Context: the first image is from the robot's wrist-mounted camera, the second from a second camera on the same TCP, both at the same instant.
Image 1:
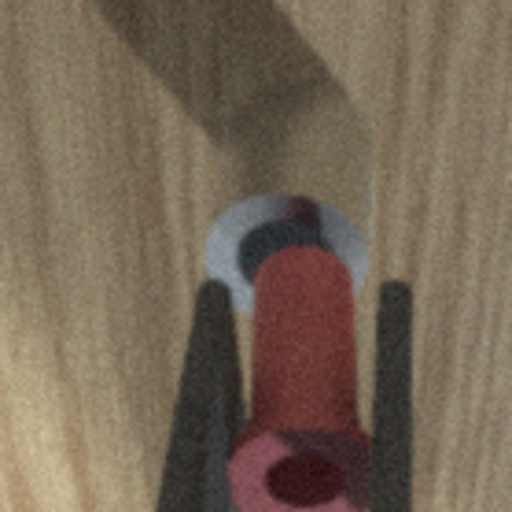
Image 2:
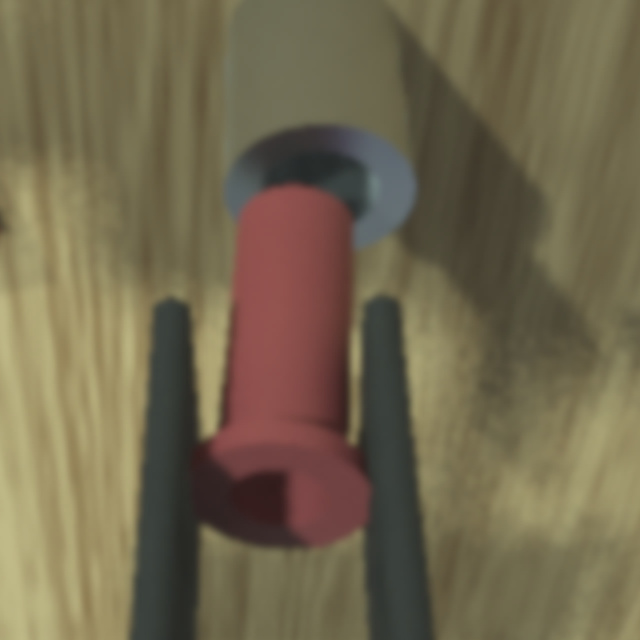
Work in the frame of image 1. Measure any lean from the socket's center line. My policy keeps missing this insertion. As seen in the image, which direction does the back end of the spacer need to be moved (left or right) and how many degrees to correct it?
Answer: Left, 4 degrees

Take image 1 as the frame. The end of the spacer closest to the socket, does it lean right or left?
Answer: It leans left.

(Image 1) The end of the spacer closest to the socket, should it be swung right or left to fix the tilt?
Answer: It should be swung right.

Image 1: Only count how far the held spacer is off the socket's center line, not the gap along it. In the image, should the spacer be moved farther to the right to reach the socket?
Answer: No
